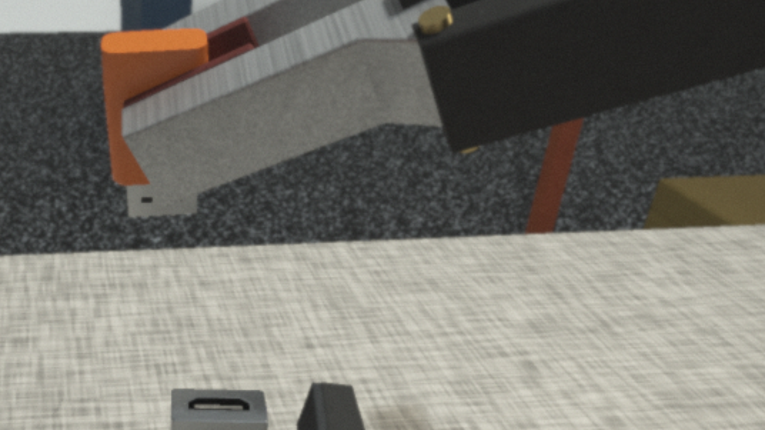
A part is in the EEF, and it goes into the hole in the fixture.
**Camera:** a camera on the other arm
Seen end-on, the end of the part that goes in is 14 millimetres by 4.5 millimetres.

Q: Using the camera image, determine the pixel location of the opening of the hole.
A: (218,404)
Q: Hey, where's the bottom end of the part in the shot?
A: (162,209)
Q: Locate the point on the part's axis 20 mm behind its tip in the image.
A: (158,125)
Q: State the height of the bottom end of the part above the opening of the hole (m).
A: 0.0491
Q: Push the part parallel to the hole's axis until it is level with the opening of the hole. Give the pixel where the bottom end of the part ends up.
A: (159,402)
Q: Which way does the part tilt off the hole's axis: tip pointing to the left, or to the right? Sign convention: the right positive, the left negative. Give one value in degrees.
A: 3
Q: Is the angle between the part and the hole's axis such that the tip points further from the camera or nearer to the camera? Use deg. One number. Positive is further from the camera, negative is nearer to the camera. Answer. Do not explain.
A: 14
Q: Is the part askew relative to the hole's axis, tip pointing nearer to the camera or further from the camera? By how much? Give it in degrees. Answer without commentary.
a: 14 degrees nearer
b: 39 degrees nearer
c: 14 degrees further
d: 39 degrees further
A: c
